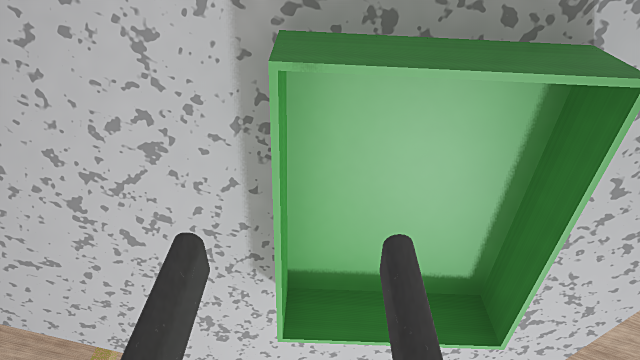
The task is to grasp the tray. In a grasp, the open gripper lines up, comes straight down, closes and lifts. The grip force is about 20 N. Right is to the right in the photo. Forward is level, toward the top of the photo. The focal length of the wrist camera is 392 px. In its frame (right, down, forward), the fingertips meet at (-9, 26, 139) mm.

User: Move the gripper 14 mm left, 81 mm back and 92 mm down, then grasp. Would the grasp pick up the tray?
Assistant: Yes.

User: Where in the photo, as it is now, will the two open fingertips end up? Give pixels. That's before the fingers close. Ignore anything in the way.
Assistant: (240, 237) and (332, 238)

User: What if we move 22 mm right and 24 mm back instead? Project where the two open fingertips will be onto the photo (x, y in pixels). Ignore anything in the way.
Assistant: (275, 296) and (432, 297)

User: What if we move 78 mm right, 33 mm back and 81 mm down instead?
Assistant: (388, 191) and (495, 191)

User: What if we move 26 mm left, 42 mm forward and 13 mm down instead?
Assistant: (116, 129) and (307, 130)

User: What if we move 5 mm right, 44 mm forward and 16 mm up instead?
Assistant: (184, 175) and (422, 176)

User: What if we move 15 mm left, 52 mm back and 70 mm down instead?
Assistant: (227, 227) and (332, 228)

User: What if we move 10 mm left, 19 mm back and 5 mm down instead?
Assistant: (193, 278) and (349, 279)

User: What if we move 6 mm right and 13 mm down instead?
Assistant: (231, 227) and (391, 228)
